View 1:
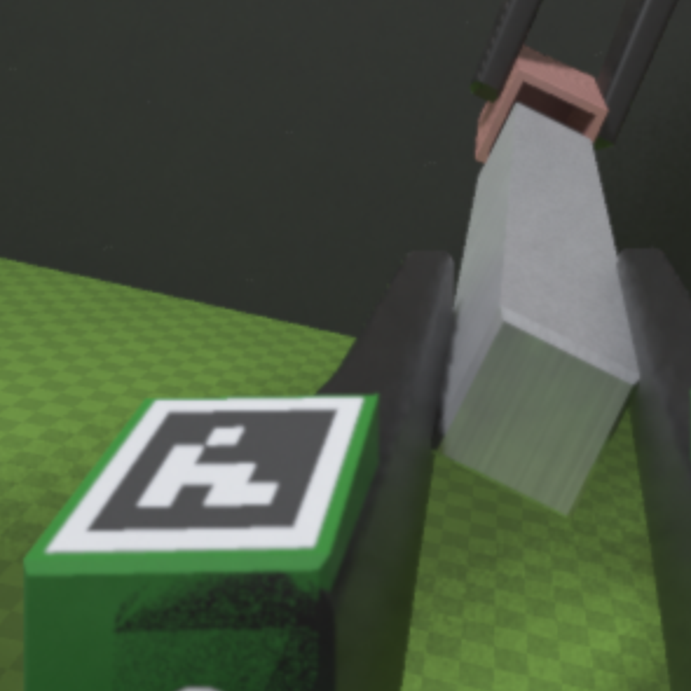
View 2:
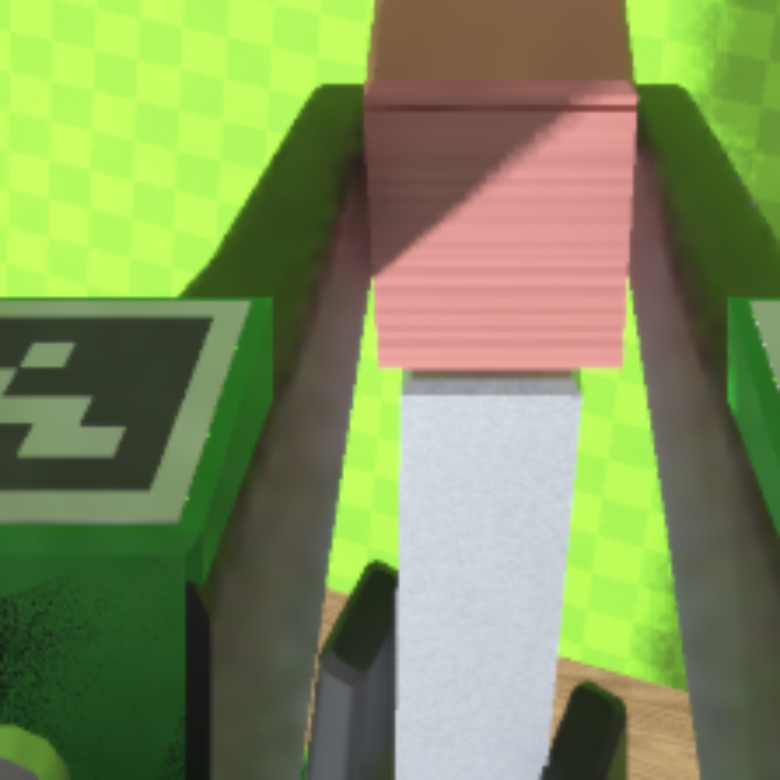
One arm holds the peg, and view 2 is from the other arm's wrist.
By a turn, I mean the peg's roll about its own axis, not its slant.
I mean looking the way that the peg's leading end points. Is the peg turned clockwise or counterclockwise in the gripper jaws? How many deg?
27° clockwise

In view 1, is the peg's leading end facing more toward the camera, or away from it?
Away

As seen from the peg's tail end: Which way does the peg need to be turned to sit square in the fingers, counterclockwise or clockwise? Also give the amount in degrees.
27° counterclockwise

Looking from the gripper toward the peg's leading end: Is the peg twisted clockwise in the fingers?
Yes
